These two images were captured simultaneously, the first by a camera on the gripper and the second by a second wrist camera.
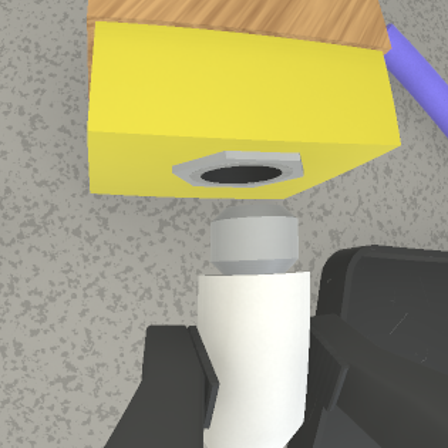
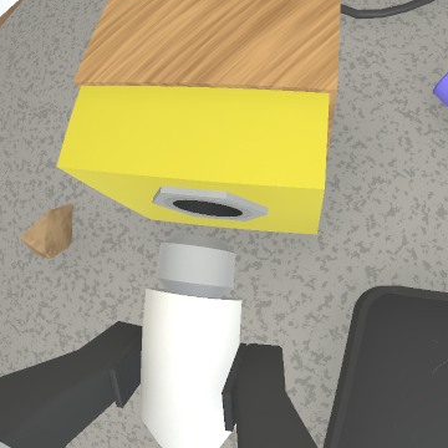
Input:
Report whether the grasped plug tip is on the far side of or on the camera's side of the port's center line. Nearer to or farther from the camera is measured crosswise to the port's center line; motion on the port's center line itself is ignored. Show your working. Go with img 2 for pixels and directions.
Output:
Img 2: tip at (199, 238), port at (207, 209)
Img 1: tip at (253, 208), port at (241, 175)
Let g be the gap along the axis, d the offset away from img 2's camera, and s the offset to the right in img 2
s ≈ -1.2 mm
In img 2 it looks 7.5 mm out along the axis: 0.98 g + 0.19 d = 7.5
In img 1 it looks 2.4 mm across the axis (right is positive): -0.59 d + 0.81 s = 2.4
Solving: g = 8.8 mm, d = -5.7 mm
=> Camera's side
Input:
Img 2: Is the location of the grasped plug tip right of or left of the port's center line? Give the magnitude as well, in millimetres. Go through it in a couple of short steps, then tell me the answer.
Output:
Tip at (199, 238), port at (207, 209)
Gap along the axis ≈ 8.7 mm
Pushed straight in, it lands at (203, 204)
Its miss has a component of 4.6 px left
Scale that way ≈ 3.81 px/mm
Offset = 4.6 / 3.81 = 1.2 mm
=> Left, 1.2 mm
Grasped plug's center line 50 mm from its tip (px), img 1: (246, 433)
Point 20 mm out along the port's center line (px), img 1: (242, 262)
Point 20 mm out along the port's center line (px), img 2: (199, 283)
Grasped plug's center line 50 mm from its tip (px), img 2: (188, 431)
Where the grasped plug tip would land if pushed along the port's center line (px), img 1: (252, 169)
